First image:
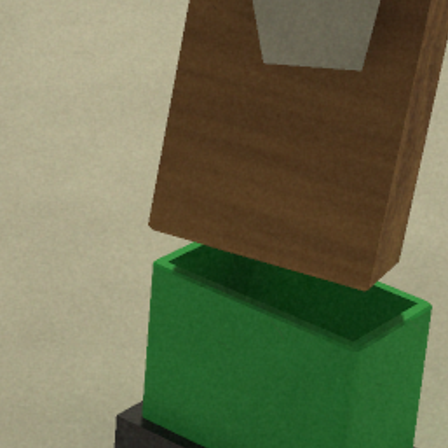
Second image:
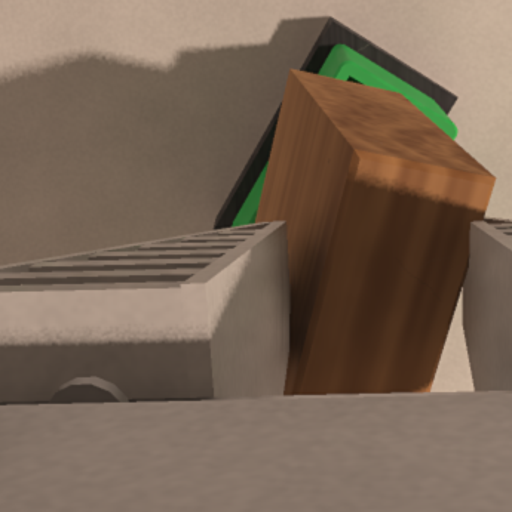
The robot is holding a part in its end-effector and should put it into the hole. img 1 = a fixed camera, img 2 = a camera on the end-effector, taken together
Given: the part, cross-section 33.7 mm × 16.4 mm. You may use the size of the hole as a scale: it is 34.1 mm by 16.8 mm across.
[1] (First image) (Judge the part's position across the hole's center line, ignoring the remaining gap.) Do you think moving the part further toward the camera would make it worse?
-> Yes

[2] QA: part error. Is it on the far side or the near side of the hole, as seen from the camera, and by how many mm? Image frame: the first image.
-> Near side, 3.4 mm

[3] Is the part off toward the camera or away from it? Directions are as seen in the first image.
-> toward

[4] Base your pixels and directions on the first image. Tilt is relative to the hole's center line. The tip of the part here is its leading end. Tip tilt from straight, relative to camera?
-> 8.8° toward the camera.

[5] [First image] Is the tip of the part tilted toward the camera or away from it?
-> toward

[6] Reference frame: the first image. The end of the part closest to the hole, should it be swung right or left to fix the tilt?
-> It should be swung right.

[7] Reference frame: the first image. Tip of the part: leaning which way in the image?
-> Left

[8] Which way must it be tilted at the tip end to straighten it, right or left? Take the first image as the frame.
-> right

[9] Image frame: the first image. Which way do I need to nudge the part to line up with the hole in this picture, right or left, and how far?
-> Right, 3.1 mm

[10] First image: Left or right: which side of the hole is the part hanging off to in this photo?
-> left

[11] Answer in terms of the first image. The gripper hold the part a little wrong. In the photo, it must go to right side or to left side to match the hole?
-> Right side
